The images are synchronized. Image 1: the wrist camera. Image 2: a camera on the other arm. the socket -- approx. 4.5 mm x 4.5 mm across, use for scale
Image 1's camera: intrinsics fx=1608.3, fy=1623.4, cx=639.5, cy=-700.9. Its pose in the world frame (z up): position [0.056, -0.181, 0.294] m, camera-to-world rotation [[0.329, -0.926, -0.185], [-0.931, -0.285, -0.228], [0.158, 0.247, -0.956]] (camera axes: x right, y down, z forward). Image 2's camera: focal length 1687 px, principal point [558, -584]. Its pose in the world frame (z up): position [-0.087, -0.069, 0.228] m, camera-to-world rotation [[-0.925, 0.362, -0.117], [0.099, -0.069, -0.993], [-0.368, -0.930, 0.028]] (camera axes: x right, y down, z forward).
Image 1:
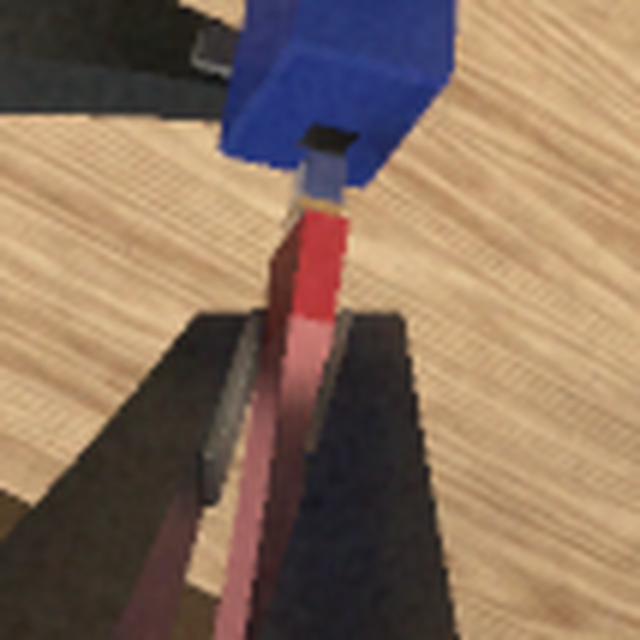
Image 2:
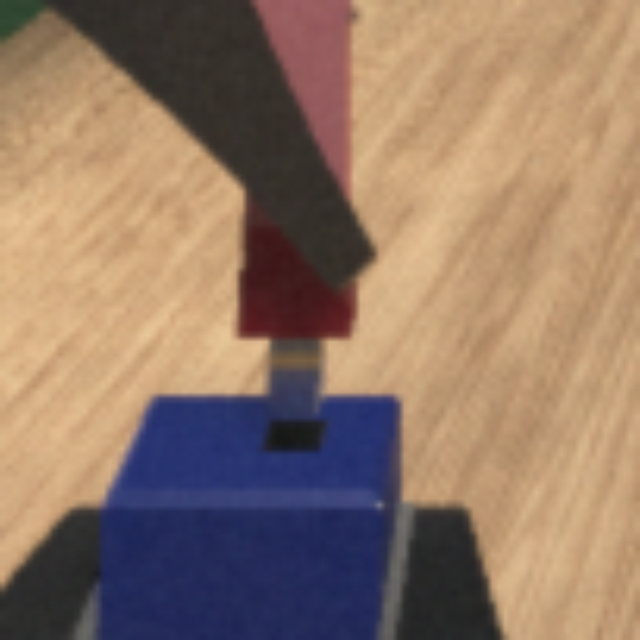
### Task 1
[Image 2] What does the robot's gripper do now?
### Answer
It's lined up and straight, so push it straight in.
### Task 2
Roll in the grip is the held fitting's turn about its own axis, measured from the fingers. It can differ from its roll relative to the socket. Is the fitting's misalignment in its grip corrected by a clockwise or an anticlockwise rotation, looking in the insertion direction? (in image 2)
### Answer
Anticlockwise
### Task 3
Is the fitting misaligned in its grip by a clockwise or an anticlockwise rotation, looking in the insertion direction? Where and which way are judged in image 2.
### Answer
Clockwise
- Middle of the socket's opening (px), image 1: [327, 140]
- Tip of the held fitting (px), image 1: [321, 162]
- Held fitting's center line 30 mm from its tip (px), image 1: [264, 554]
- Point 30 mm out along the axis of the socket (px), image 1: [271, 522]
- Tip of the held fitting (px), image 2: [296, 410]
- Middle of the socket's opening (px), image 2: [294, 435]
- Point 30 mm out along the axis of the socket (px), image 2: [298, 51]
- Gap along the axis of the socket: 2.0 mm
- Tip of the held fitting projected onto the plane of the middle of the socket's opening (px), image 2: [296, 436]
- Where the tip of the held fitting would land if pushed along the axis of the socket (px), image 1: [324, 140]
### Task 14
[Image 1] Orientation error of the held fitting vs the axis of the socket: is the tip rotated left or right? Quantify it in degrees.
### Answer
0 deg
